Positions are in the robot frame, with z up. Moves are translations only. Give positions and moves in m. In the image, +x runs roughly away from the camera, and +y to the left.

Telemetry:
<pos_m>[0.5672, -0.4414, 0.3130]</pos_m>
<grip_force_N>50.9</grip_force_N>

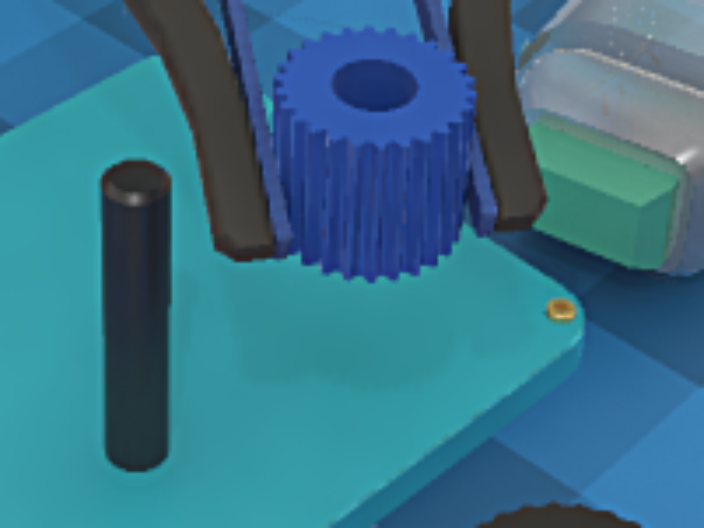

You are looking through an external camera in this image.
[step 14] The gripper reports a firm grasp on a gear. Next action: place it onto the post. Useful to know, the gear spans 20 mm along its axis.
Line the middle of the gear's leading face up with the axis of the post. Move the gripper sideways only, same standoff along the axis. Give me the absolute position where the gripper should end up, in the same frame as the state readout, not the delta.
[0.5746, -0.4116, 0.3130]
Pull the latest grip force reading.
50.9 N
